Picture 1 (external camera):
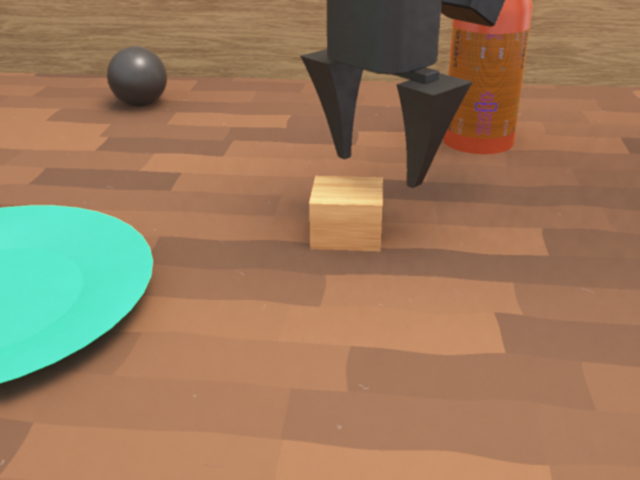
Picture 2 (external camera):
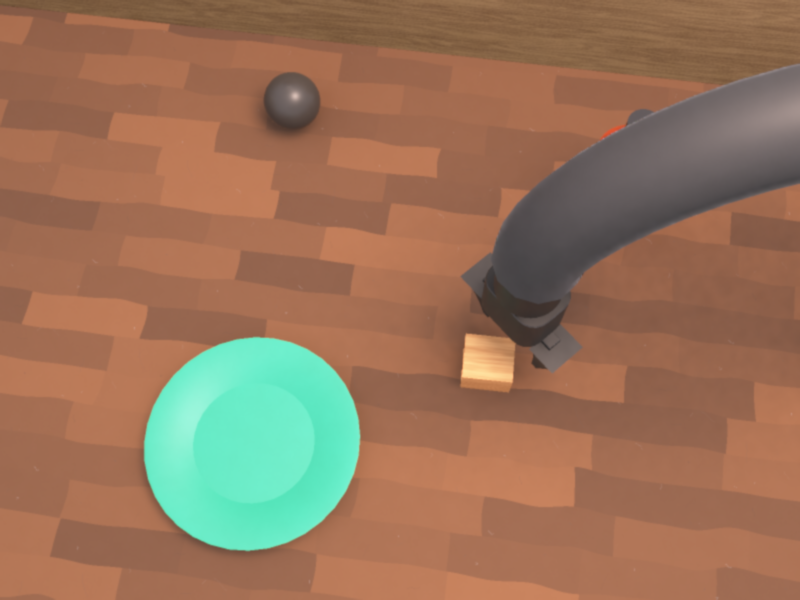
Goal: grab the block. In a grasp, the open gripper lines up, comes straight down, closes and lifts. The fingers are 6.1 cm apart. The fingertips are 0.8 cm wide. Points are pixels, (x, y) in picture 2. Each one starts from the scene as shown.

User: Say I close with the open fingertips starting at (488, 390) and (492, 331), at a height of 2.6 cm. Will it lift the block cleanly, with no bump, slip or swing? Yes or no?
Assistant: Yes

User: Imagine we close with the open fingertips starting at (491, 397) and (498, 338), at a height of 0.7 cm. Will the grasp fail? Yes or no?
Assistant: No

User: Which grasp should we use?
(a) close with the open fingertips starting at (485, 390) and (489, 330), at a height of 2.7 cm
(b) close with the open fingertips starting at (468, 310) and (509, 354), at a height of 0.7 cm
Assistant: (a)
